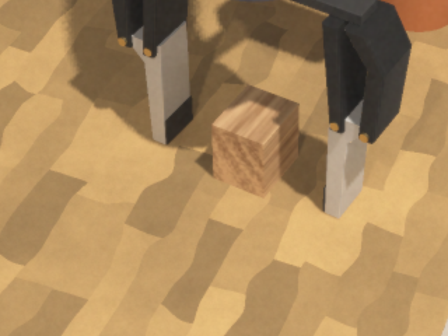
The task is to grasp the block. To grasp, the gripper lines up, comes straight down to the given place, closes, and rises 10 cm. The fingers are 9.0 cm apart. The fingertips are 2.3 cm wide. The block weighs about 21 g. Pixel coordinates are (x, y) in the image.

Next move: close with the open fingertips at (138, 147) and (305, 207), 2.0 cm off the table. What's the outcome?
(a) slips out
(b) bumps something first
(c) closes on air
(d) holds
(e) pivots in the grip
c
